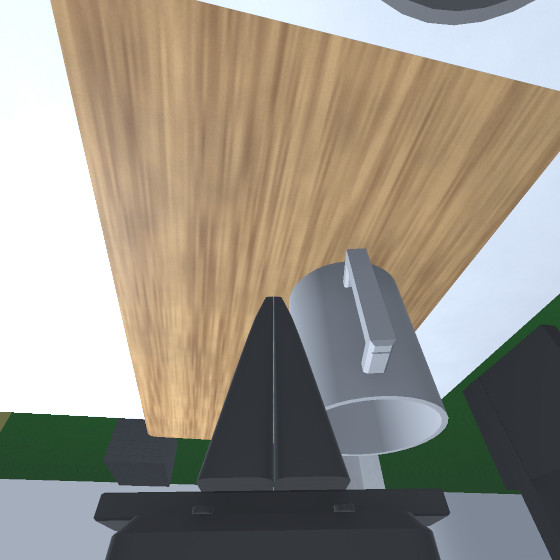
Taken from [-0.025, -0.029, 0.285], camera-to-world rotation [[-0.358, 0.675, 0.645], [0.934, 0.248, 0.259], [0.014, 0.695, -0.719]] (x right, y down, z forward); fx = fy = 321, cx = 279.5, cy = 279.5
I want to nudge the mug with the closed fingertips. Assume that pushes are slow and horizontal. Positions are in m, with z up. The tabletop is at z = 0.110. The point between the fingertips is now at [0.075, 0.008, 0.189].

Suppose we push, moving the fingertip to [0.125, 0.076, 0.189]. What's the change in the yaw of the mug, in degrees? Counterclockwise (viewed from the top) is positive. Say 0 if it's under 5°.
0
